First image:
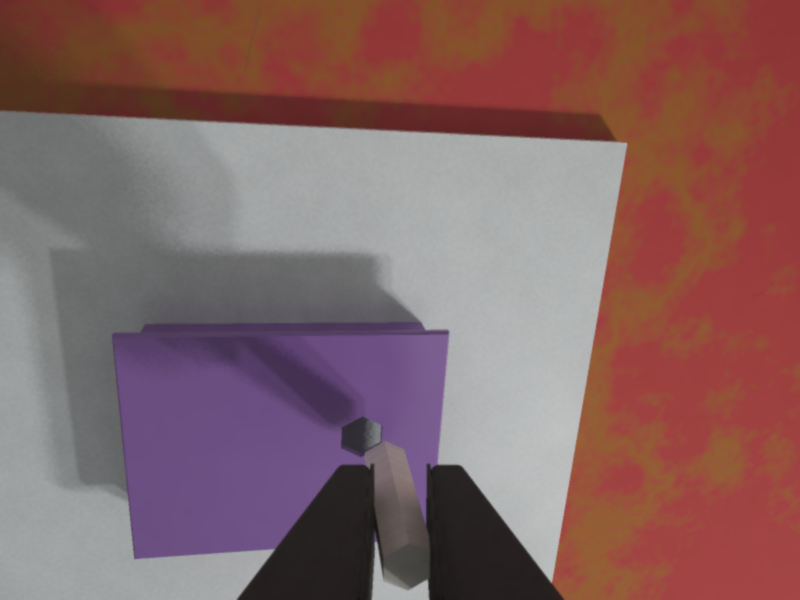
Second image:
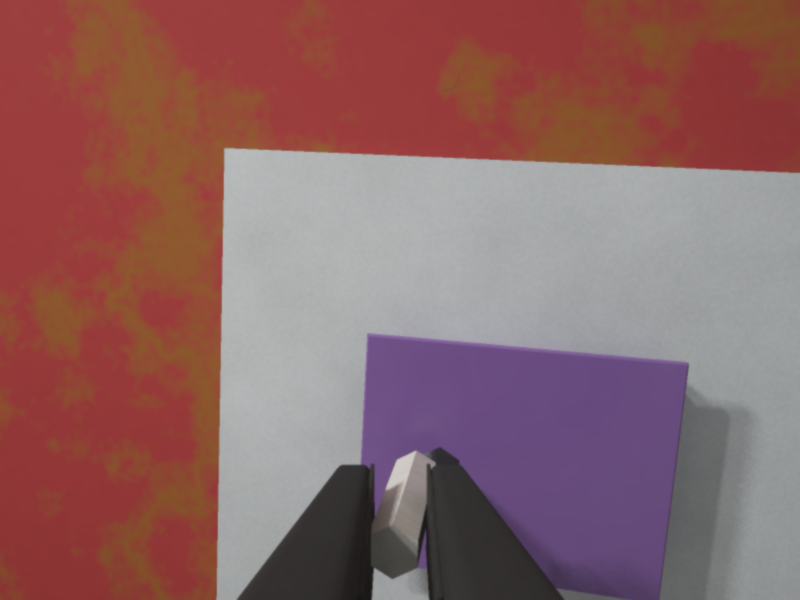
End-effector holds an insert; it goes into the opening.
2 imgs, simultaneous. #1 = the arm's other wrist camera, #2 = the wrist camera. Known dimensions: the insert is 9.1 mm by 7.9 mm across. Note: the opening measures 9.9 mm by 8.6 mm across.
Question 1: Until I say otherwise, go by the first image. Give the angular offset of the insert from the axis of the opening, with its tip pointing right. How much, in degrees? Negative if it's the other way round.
+1.1
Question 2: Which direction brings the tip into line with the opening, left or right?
left
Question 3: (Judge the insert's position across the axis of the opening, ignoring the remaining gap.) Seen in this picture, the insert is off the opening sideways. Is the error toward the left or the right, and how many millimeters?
Toward the right, 3 mm
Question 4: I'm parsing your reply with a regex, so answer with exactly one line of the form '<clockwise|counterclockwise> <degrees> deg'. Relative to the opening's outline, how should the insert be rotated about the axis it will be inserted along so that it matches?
clockwise 2.9 deg
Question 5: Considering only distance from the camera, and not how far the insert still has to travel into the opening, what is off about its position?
It is too far from the camera
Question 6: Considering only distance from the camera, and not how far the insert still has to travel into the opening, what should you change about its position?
Move it closer to the camera
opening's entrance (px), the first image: [361, 437]
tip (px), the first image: [384, 460]
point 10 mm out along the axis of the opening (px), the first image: [367, 464]
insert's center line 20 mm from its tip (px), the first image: [399, 525]
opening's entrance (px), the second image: [438, 469]
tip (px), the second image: [416, 471]
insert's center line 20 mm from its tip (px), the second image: [401, 520]
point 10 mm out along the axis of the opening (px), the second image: [433, 488]
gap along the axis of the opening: 7 mm
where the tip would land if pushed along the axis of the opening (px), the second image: [420, 459]
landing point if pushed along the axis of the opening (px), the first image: [380, 443]
